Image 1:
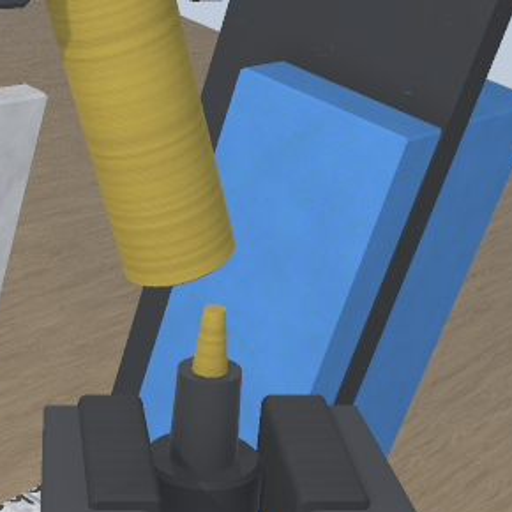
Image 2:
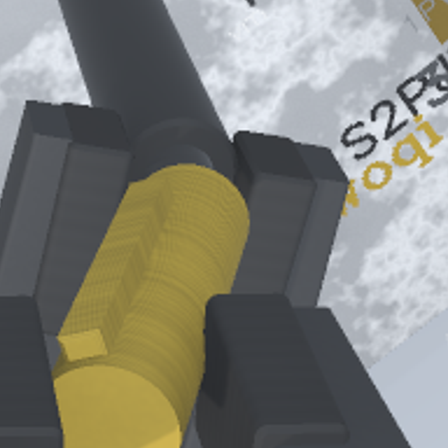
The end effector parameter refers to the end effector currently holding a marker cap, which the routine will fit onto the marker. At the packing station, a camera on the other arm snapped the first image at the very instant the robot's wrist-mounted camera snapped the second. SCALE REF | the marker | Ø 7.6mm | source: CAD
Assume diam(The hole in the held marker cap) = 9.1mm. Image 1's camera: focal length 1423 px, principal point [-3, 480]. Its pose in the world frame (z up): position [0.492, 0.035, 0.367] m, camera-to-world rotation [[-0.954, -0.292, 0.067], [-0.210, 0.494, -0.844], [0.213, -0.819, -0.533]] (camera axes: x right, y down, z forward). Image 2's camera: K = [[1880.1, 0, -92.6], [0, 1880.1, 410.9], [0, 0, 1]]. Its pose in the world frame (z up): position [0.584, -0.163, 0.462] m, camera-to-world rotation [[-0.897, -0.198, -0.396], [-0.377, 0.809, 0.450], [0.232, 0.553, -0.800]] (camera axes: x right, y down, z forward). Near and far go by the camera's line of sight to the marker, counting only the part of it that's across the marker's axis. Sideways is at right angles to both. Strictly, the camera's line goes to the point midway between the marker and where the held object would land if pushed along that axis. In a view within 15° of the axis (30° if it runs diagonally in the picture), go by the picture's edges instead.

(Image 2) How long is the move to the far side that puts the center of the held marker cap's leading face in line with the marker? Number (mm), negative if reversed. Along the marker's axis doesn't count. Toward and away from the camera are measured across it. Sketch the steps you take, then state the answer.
Image 2: leading end at [188, 219], marker at [206, 243]
Image 1: leading end at [179, 259], marker at [214, 308]
Let g be the gap along the axis, d the offset away from image 2's camera, and s the offset to the right in image 2
s ≈ -0.7 mm
In image 2 it looks -2.8 mm out along the axis: 0.45 g + 0.89 d = -2.8
In image 1 it looks 4.9 mm out along the axis: 0.92 g - 0.29 d + 0.27 s = 4.9
Solving: g = 3.9 mm, d = -5.1 mm
Answer: 5.1
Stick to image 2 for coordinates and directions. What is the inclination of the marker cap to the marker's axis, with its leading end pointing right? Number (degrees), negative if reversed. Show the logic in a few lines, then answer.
Leading end at [188, 219]
30 mm back along its center line: [134, 360]
If it were straight, that would be at [245, 365]
The difference has a component of 102.0 px left
At about 11.98 px/mm, that's 102.0 / 11.98 = 8.5 mm
Its tail end leans asin(8.5 / 30) = 16° that way, so its leading end points right
Answer: 16
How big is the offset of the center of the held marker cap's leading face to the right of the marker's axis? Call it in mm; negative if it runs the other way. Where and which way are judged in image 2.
-0.7
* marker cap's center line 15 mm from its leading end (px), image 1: [144, 126]
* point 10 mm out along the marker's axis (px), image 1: [222, 216]
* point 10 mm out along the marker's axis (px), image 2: [223, 287]
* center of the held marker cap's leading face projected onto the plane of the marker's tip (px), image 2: [182, 203]
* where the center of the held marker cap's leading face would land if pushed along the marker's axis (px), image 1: [177, 294]
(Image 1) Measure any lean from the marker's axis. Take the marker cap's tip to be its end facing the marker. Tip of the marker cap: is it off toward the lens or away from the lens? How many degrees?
Away from the lens, 6°
